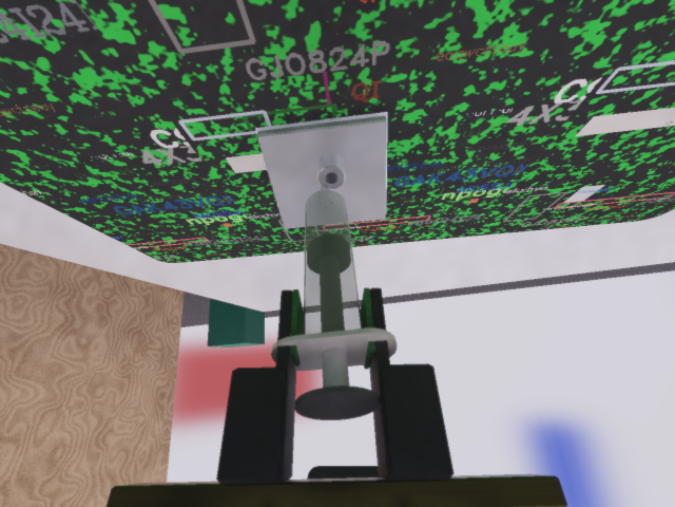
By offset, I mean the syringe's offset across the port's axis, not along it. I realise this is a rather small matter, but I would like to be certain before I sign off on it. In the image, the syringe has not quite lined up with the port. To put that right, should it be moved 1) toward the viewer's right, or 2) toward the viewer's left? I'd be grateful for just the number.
1
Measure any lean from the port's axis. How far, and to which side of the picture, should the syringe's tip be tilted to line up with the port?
2° to the right
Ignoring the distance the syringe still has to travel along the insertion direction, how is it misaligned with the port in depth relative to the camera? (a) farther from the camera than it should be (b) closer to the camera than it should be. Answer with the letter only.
a
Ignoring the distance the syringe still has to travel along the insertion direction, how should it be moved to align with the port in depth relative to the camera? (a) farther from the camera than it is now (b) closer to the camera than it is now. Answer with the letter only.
b
